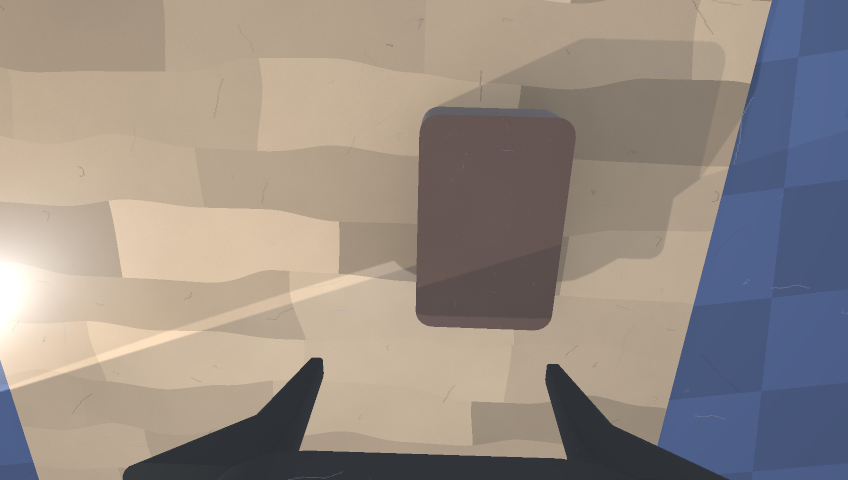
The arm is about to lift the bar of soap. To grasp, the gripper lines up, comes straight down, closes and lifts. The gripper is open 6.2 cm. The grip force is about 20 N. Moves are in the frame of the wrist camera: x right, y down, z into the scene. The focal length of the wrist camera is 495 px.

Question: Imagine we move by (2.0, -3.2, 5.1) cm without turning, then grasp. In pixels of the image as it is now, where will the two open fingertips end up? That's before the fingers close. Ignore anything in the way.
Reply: (401, 248) and (565, 251)

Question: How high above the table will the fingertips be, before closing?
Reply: 1.0 cm

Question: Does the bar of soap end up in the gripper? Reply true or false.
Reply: true
